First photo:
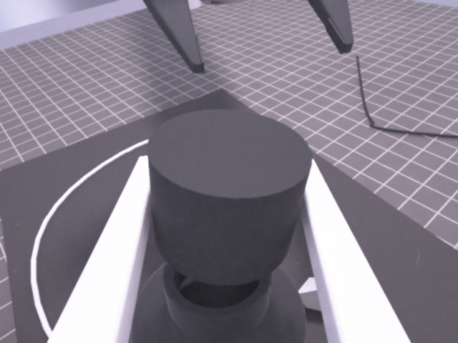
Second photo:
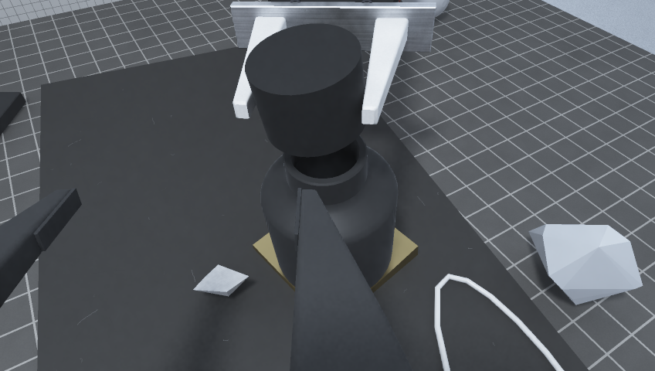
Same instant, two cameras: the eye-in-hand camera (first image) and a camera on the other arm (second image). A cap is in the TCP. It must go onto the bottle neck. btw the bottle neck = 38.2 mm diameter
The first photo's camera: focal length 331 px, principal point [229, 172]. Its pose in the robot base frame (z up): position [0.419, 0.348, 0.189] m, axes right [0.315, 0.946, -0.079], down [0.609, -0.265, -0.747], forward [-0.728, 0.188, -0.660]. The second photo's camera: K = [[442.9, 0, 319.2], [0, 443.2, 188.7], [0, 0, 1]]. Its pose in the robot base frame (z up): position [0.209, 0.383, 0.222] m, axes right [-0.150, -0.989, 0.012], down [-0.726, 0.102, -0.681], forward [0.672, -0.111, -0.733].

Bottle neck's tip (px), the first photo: [217, 267]
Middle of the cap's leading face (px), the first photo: [223, 227]
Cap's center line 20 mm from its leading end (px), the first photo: [227, 177]
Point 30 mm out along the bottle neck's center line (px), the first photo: [214, 202]
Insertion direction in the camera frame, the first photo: [0.00, 0.81, 0.59]
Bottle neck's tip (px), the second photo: [324, 151]
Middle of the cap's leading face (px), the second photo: [315, 119]
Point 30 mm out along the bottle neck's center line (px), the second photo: [319, 99]
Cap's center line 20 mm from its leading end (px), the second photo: [307, 80]
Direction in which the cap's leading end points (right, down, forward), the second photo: [0.16, 0.62, 0.77]
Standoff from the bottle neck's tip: 19.4 mm
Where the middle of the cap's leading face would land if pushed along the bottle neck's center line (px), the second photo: [319, 151]
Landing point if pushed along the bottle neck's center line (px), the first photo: [223, 266]
